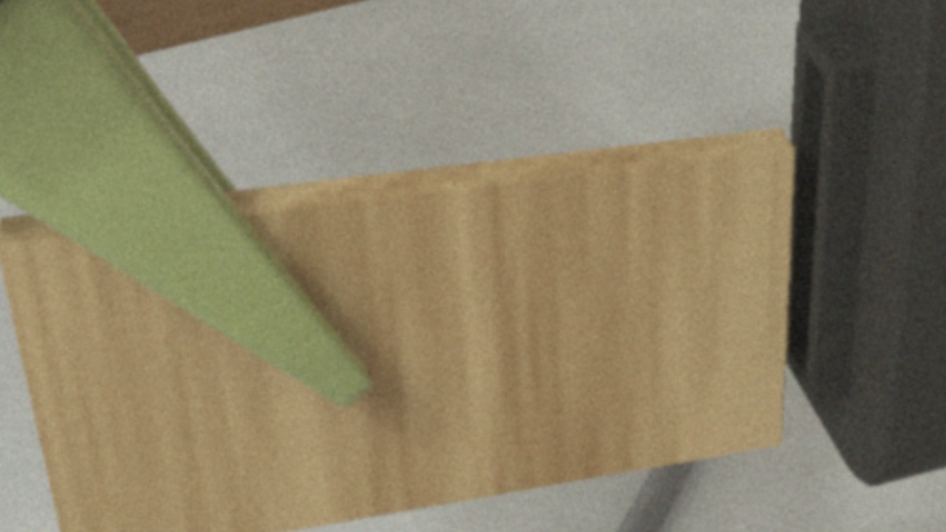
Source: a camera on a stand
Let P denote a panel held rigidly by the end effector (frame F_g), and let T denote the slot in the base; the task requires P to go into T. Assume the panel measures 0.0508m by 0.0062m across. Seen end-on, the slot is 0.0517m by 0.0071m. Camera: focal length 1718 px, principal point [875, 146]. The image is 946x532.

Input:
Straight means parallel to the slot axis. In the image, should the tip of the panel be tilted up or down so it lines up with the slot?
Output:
up

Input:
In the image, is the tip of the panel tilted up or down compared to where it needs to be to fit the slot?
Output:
down

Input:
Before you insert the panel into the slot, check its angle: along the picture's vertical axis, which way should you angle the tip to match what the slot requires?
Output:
Up

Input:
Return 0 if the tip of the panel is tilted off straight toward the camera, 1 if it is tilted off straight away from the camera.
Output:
0

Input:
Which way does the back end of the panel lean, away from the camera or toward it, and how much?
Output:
Away from the camera, 3 degrees.

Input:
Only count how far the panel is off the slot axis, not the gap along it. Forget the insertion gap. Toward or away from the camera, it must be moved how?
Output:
Toward the camera

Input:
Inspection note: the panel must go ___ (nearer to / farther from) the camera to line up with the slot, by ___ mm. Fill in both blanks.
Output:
Nearer to, 7.4 mm

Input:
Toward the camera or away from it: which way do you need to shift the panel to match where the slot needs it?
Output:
Toward

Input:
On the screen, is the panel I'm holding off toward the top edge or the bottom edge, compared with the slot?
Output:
bottom
